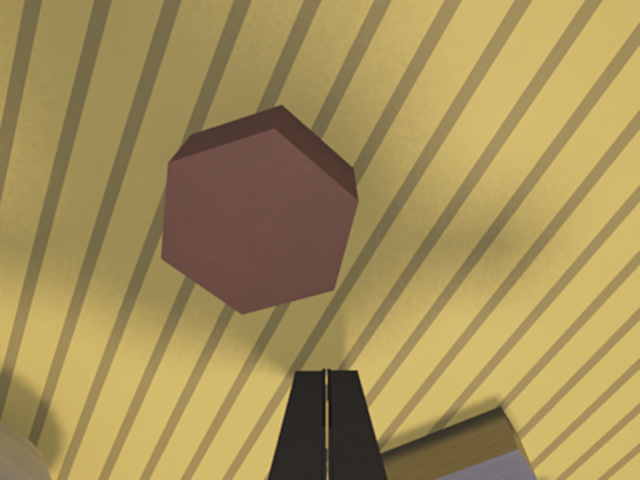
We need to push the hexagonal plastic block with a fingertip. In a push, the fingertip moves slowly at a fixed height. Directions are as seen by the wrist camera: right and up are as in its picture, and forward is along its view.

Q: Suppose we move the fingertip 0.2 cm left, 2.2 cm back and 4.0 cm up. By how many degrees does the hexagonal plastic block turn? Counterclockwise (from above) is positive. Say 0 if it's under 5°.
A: 31

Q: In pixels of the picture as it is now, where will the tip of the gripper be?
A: (319, 215)

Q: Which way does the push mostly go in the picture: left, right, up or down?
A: up

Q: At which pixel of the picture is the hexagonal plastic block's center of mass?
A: (261, 211)
